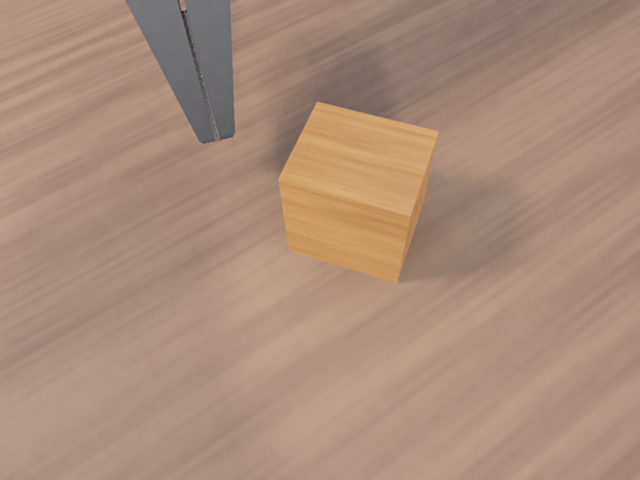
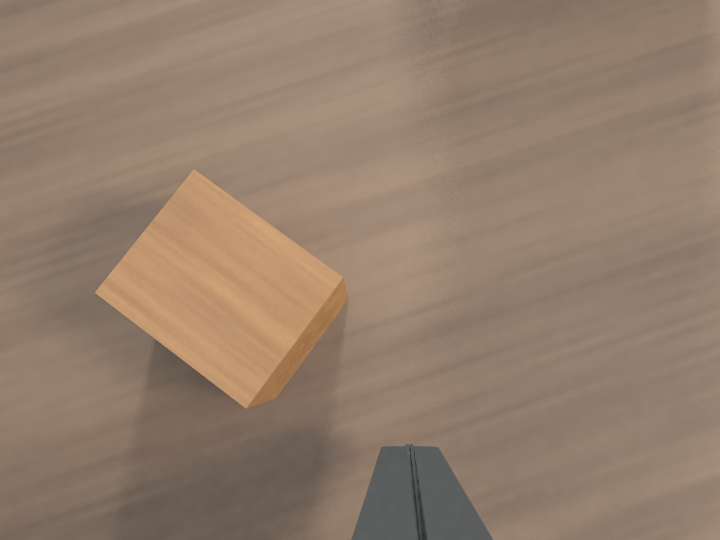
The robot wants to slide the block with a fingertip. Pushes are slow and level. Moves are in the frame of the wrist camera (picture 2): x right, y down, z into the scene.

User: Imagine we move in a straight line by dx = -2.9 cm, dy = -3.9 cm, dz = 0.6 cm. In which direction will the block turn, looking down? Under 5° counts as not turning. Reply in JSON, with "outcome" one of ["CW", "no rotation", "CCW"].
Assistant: {"outcome": "CCW"}
